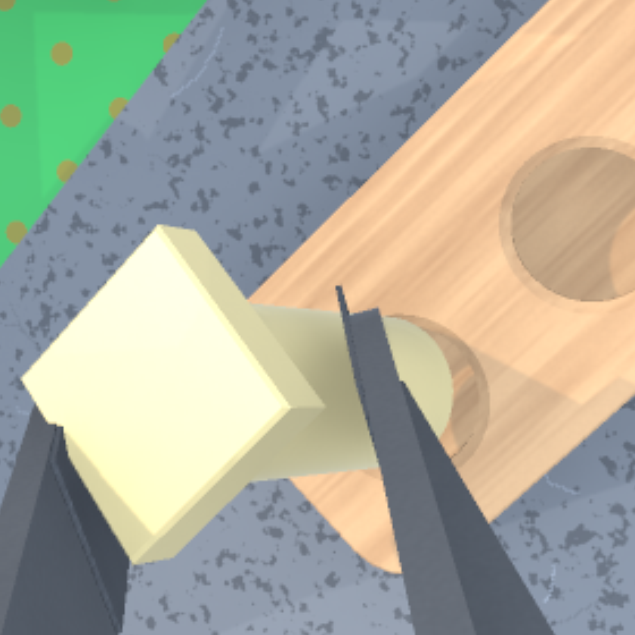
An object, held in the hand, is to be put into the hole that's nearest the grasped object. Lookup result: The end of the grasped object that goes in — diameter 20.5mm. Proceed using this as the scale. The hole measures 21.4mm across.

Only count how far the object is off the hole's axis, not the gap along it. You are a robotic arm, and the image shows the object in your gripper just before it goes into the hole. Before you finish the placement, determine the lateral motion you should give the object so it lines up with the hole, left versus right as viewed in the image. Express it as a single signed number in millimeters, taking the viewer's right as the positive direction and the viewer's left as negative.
+1.5 mm
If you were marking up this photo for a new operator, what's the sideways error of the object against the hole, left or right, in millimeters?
Left, 1.5 mm
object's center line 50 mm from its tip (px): [180, 391]
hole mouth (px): [402, 399]
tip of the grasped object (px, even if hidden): [387, 390]
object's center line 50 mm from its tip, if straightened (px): [312, 482]
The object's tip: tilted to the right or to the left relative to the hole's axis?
right
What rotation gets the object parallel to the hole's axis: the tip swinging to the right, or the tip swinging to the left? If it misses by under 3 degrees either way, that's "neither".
left
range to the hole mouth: 18.9 cm
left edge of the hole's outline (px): [329, 395]
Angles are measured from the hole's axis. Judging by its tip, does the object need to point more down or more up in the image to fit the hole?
up
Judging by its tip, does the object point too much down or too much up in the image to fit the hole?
down
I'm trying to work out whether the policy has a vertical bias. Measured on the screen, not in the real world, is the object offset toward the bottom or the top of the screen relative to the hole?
Top
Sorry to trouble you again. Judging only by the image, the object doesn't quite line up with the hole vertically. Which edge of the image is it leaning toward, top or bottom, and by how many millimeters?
Top, 2.2 mm
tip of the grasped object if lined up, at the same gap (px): [397, 406]
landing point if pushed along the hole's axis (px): [392, 384]
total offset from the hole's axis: 0.0026 m
